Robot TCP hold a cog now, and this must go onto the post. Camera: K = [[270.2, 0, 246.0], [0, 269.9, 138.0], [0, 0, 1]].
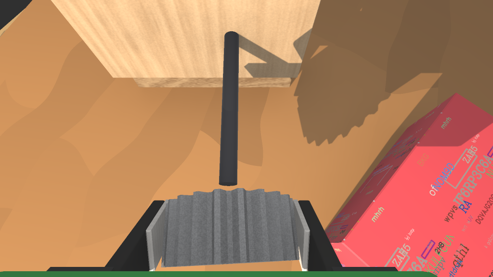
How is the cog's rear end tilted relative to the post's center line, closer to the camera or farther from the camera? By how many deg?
closer, 4 deg
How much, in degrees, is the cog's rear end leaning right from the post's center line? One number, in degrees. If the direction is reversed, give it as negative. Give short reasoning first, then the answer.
Leading end at (230, 204)
10 mm back along its center line: (231, 233)
If it were straight, that would be at (229, 233)
The difference has a component of 1.3 px right
At about 2.92 px/mm, that's 1.3 / 2.92 = 0.4 mm
Its rear end leans asin(0.4 / 10) = 2° that way, so its leading end points left
Answer: +2
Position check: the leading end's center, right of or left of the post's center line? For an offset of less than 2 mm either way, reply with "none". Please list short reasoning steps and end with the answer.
Leading end at (230, 204), post at (228, 184)
Gap along the axis ≈ 6.6 mm
Pushed straight on, it lands at (230, 185)
Its miss has a component of 2.6 px right
Scale that way ≈ 2.77 px/mm
Offset = 2.6 / 2.77 = 0.9 mm
Answer: none
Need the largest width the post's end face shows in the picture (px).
18 px
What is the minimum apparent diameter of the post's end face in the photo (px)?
4 px
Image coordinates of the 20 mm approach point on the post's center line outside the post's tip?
(226, 244)
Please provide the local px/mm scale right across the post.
2.8
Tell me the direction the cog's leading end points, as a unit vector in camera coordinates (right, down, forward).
[-0.05, -0.91, 0.42]
